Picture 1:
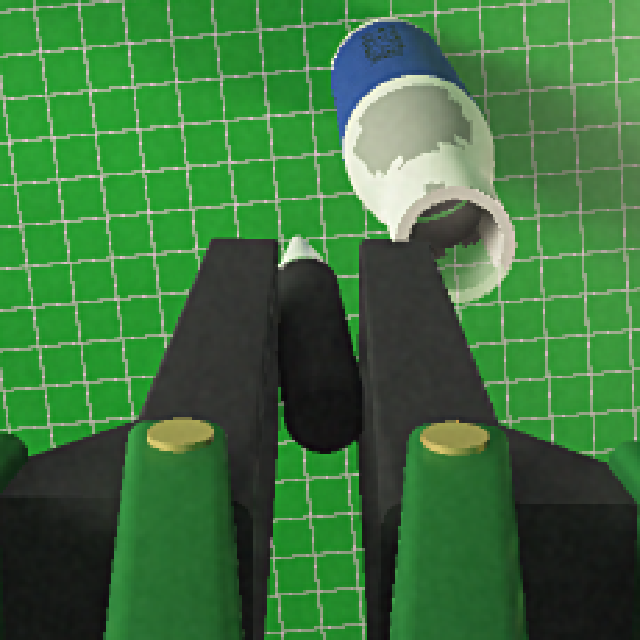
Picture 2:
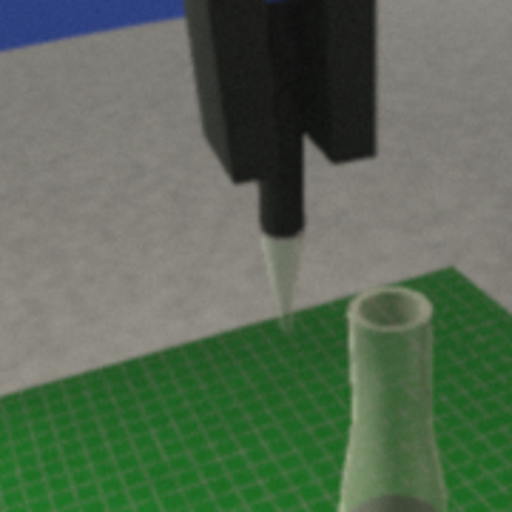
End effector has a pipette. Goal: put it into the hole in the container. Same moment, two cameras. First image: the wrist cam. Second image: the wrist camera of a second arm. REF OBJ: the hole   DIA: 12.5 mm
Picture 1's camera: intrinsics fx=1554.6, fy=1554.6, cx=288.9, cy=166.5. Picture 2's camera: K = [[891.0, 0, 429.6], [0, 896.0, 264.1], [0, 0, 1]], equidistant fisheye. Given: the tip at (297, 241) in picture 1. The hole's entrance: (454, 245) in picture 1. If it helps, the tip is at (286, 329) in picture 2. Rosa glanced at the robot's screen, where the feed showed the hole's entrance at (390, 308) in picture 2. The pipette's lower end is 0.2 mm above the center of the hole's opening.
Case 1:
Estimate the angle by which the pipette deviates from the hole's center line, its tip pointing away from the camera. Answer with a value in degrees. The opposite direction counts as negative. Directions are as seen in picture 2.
-1

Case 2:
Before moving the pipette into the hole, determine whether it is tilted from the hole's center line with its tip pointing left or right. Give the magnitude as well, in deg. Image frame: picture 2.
2 degrees left

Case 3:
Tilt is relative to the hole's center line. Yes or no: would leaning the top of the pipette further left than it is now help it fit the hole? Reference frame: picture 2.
yes

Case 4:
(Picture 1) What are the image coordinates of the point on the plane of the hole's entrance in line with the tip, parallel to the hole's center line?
(297, 240)

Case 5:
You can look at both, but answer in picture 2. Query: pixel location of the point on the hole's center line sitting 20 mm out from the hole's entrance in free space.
(389, 214)

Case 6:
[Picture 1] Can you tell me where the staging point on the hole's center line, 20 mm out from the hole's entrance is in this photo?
(472, 291)

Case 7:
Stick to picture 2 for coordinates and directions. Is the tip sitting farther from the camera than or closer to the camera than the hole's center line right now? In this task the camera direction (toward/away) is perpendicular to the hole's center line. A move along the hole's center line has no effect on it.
Closer

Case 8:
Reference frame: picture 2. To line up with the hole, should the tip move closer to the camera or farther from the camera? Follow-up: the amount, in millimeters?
6.0 mm farther

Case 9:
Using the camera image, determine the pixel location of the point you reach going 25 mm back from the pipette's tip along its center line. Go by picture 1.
(307, 300)

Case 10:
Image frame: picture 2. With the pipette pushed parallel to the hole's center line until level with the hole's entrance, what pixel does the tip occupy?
(286, 330)

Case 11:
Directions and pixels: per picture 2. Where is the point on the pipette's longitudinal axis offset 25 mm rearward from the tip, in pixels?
(281, 207)

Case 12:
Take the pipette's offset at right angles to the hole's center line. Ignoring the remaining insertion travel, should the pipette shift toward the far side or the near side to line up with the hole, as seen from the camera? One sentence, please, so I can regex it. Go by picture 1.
It should shift toward the far side.

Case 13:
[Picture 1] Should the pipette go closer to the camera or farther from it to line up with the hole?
Farther
